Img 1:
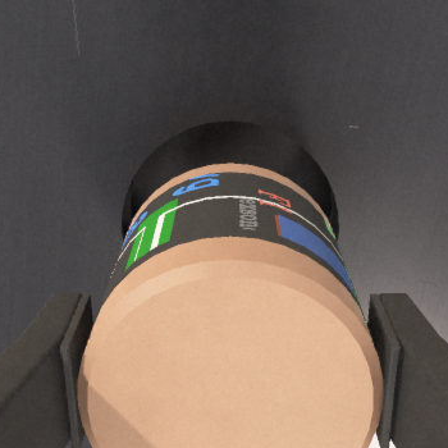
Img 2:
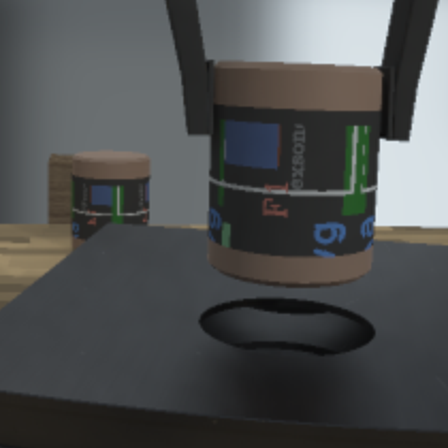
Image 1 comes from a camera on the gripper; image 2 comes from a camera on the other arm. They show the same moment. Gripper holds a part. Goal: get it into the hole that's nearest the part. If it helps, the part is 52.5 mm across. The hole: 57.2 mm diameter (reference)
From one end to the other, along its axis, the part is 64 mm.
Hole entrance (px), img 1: (230, 231)
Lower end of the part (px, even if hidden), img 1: (230, 268)
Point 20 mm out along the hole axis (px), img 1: (229, 259)
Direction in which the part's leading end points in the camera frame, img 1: [0.00, -0.46, 0.89]
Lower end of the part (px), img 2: (289, 266)
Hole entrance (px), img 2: (287, 324)
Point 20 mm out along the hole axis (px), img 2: (291, 263)
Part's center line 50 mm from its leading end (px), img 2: (296, 108)
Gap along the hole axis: 18 mm
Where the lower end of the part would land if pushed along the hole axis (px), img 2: (285, 321)
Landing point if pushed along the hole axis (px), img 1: (231, 242)
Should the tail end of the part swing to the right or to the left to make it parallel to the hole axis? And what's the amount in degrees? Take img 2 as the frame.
Right, 1 degree
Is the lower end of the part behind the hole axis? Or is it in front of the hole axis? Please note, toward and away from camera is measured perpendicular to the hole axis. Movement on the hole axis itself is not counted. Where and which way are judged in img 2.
Behind
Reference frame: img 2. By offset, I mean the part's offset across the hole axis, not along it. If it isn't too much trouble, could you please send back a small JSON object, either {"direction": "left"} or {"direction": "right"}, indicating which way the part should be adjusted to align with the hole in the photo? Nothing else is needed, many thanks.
{"direction": "right"}
